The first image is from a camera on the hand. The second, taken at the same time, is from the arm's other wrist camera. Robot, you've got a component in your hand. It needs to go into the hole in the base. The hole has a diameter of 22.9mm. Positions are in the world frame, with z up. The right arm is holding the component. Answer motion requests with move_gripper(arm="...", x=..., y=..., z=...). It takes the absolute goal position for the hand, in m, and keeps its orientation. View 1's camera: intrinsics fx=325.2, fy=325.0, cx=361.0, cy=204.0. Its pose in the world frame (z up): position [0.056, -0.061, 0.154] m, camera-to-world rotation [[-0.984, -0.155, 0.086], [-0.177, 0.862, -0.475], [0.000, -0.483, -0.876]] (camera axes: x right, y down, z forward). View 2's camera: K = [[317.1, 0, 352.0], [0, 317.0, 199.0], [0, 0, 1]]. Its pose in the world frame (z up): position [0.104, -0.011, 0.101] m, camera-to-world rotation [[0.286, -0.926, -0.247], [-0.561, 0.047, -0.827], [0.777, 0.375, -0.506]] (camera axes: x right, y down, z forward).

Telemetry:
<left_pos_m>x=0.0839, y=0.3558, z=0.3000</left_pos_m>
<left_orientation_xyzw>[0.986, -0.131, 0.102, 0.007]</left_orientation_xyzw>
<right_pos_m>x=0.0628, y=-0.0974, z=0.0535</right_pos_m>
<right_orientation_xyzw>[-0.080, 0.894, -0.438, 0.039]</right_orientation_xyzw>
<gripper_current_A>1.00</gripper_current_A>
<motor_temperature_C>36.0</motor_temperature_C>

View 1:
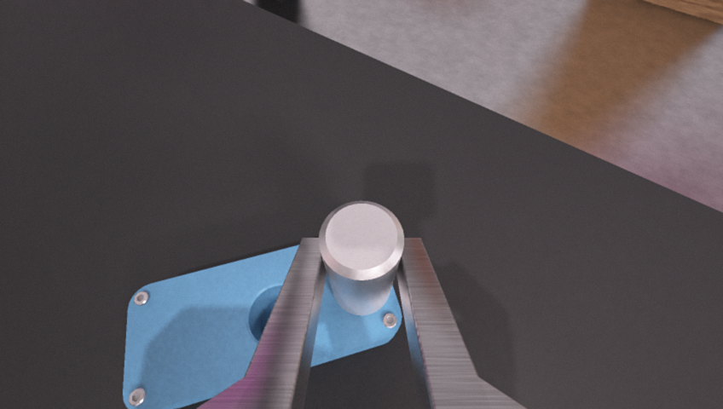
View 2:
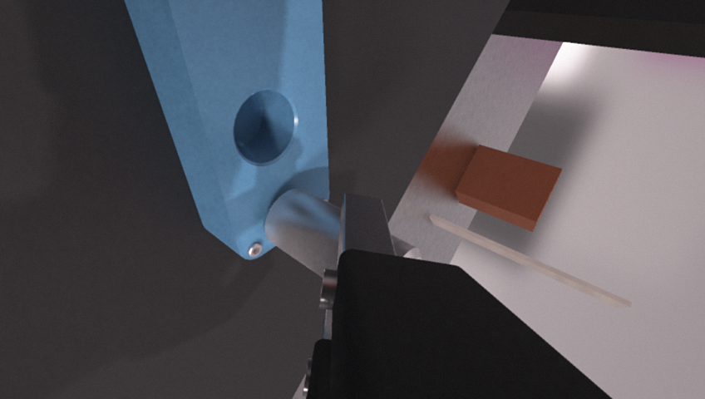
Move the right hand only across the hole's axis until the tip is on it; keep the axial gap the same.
move_gripper(arm="right", x=0.0928, y=-0.0815, z=0.0535)
